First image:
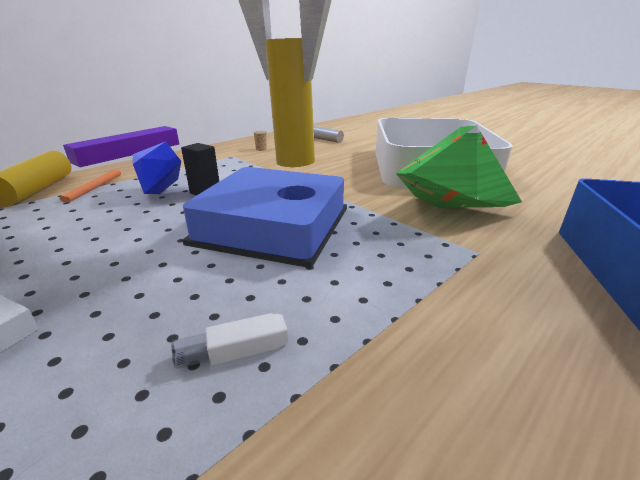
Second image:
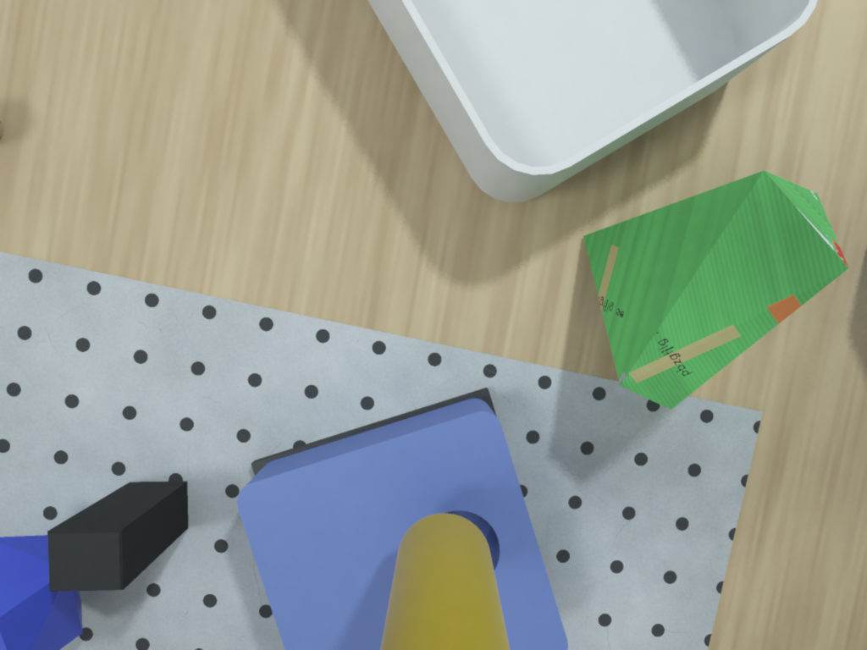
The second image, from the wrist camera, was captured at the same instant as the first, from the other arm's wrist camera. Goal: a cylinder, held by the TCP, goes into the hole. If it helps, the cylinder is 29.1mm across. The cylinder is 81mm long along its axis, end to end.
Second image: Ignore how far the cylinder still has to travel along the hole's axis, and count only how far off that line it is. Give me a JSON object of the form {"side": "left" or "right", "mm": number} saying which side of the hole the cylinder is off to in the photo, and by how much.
{"side": "left", "mm": 5.1}

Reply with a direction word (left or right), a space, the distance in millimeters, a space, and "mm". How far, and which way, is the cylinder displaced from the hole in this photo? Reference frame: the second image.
left 5.1 mm

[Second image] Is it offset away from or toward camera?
Toward

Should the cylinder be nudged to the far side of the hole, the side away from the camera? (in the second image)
Yes

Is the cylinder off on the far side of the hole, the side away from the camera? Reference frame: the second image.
No

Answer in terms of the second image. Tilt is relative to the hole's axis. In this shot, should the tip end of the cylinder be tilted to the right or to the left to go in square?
It should be tilted to the left.
